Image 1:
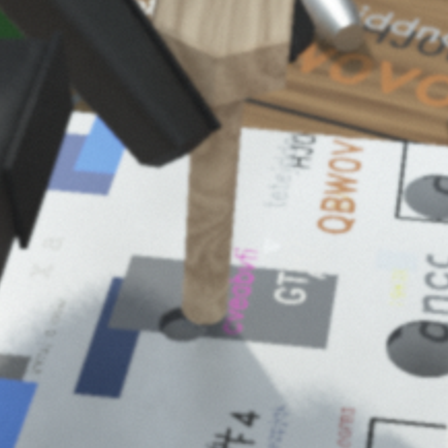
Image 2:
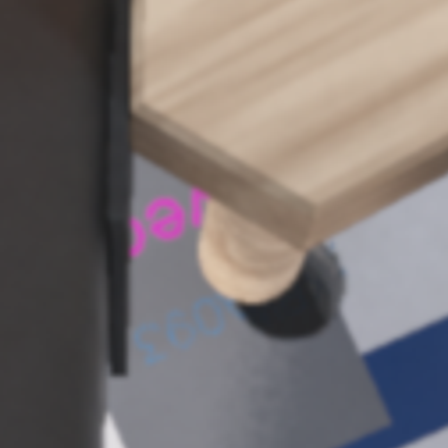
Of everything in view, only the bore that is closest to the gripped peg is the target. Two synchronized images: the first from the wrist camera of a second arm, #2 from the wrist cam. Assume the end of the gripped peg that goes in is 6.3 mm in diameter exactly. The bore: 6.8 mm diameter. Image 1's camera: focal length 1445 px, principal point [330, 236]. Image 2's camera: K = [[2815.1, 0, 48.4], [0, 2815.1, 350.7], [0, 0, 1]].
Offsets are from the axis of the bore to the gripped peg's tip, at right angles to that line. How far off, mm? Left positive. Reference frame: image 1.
-2.9 mm

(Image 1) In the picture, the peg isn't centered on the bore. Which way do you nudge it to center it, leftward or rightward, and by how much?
Leftward, 2.9 mm

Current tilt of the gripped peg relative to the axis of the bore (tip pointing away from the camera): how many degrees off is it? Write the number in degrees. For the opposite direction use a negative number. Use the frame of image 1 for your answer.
5.6

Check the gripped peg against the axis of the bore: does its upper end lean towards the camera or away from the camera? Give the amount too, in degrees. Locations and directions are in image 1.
Towards, 5.6°

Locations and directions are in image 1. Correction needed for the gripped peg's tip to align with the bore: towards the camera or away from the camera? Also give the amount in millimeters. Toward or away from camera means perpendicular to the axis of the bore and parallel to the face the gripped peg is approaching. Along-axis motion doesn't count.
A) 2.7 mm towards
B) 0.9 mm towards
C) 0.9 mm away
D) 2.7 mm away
B

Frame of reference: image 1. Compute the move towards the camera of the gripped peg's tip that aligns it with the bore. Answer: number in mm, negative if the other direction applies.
0.9
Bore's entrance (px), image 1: [183, 323]
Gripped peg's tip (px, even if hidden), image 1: [204, 311]
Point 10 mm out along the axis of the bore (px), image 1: [181, 271]
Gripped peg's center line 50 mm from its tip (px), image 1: [222, 29]
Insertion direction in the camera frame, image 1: [-0.03, 0.76, 0.65]
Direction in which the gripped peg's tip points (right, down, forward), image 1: [-0.10, 0.70, 0.71]
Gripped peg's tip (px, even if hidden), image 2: [249, 253]
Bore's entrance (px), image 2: [289, 285]
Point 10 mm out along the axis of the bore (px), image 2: [293, 272]
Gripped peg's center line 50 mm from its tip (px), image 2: [312, 31]
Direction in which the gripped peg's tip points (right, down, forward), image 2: [0.02, 0.16, 0.99]
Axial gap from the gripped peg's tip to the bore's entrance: 1.4 mm
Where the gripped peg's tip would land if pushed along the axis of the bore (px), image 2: [249, 255]
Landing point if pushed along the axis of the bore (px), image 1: [204, 318]
